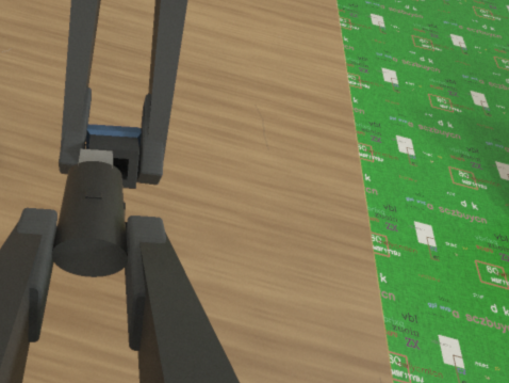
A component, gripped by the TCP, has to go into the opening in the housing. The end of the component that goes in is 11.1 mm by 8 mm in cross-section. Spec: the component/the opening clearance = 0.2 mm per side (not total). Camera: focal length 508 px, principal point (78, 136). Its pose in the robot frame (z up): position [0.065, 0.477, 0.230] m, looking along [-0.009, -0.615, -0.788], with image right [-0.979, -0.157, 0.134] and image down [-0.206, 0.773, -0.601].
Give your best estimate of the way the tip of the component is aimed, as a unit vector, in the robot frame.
[0.00, -0.83, -0.56]
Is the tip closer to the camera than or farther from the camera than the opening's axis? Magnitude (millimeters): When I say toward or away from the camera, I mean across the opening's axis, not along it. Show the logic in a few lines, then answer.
Tip at (95, 160), opening at (112, 168)
Gap along the axis ≈ 8.9 mm
Pushed straight in, it lands at (96, 151)
Its miss has a component of 16.1 px closer to the camera
Scale that way ≈ 2.55 px/mm
Offset = 16.1 / 2.55 = 6.3 mm
Answer: Closer, 6.3 mm
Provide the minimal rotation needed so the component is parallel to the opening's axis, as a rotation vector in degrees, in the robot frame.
[0, 0, 0]
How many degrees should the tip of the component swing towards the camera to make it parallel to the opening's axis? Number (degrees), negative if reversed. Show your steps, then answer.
If it were straight, the component would be seen about 20° from end-on
It's seen about 20° from end-on
Its tail end leans 20 - 20 = 0°
Answer: 0
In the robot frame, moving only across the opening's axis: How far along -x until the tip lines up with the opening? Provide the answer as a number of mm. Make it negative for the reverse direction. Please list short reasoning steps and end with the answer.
Move right ≈ 6.1 mm, along [-0.98, -0.11, 0.16]
Move farther from the camera ≈ 6.3 mm, along [-0.20, 0.55, -0.81]
x: 6.1 × -0.98 + 6.3 × -0.2 = -7.2 mm
Answer: 7.2
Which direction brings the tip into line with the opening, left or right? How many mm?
Right, 6.1 mm
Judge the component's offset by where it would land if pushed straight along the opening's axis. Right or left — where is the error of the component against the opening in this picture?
Left
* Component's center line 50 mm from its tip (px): (91, 227)
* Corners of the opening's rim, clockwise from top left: (98, 156), (129, 158), (127, 179), (96, 177)
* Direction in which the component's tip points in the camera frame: [0.05, -0.30, 0.95]
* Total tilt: 0°
